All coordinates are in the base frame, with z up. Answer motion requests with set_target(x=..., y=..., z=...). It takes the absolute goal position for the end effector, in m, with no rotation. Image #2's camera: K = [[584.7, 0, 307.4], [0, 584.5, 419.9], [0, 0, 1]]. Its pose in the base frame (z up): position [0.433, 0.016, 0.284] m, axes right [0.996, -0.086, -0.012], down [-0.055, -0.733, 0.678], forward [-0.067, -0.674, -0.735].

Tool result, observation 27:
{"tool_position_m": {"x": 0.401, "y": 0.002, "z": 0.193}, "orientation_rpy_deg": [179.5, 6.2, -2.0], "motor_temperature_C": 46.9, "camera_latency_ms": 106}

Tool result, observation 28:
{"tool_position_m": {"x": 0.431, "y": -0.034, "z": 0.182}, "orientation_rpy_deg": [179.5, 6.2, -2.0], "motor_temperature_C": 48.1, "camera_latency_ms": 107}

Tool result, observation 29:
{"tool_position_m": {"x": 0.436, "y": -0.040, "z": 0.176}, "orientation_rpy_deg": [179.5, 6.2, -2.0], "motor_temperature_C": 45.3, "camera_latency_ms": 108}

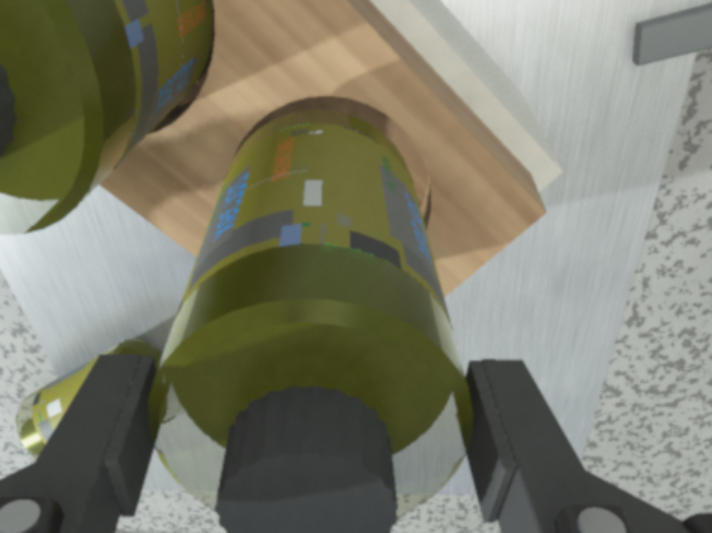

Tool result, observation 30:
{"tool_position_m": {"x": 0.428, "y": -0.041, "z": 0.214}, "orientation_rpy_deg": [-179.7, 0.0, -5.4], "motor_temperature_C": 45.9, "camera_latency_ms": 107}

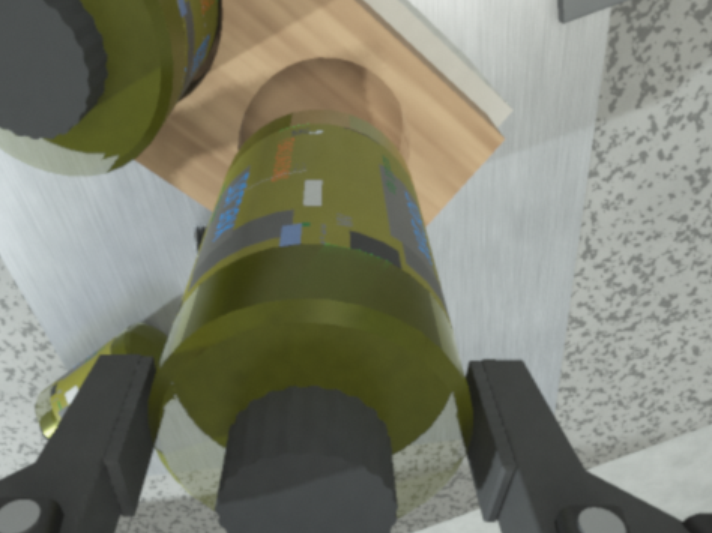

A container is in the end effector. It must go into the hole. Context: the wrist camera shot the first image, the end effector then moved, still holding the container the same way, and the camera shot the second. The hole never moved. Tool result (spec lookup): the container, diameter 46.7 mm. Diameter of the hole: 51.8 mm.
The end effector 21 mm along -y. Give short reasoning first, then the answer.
Now at {"x": 0.428, "y": -0.041, "z": 0.214}
Move by {"x": 0.000, "y": -0.021, "z": 0.000}
x: 0.428 + 0.000 = 0.428
y: -0.041 - 0.021 = -0.062
z: 0.214 + 0.000 = 0.214
Final answer: set_target(x=0.428, y=-0.062, z=0.214)
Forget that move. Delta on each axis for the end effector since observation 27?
{"x": 0.027, "y": -0.043, "z": 0.021}
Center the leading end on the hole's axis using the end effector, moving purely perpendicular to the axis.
set_target(x=0.430, y=-0.043, z=0.214)
